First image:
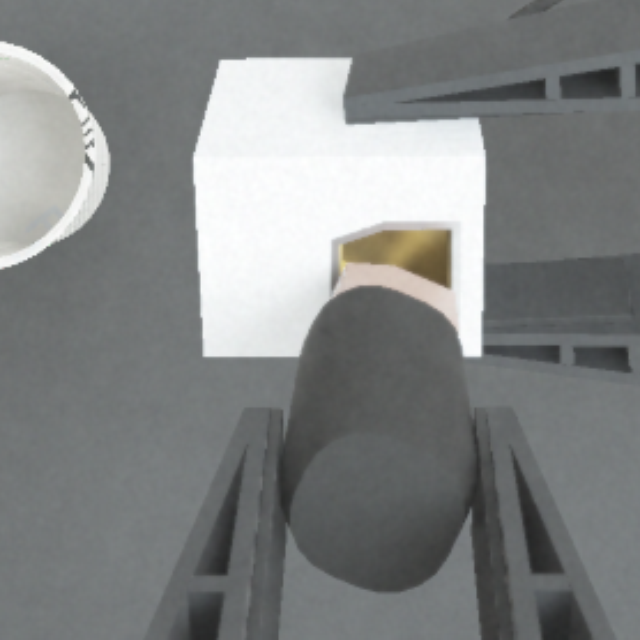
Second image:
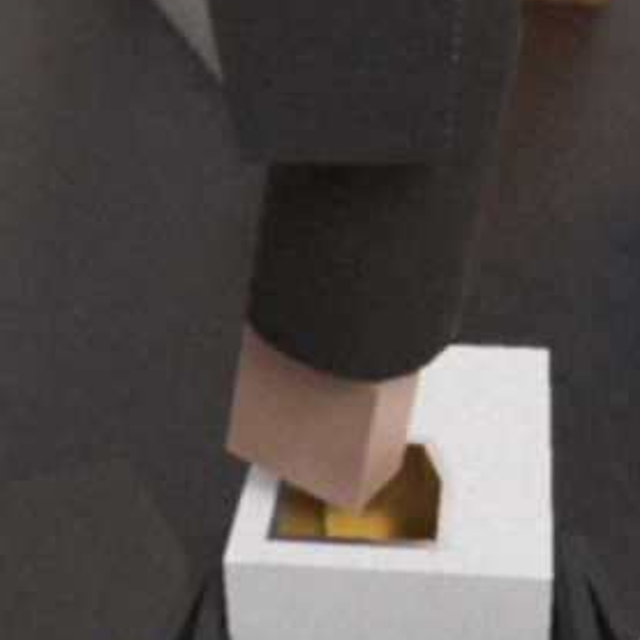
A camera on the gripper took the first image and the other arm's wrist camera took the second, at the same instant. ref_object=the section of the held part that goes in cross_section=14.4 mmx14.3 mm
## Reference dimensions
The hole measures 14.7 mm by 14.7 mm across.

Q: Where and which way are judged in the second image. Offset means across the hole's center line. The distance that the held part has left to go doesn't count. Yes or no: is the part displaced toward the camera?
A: No
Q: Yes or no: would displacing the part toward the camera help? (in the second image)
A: Yes
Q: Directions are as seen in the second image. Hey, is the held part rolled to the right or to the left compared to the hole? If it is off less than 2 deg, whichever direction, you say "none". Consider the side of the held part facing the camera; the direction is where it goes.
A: left
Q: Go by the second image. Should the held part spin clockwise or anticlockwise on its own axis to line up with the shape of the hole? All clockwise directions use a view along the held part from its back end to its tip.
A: anticlockwise
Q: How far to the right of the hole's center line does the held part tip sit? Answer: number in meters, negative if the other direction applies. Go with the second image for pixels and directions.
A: -0.0036
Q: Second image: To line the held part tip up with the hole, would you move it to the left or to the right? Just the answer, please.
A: right
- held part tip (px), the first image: x=381, y=317
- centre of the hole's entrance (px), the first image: x=395, y=279
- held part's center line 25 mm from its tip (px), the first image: x=379, y=398
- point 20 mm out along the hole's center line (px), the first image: x=398, y=364
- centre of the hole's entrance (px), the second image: x=366, y=487
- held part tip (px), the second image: x=328, y=448
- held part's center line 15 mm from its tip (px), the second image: x=352, y=317
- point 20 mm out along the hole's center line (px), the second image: x=362, y=309
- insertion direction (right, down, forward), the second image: [0.01, 0.91, 0.42]
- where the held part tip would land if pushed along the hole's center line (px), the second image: x=329, y=473
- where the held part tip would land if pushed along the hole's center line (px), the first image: x=381, y=305
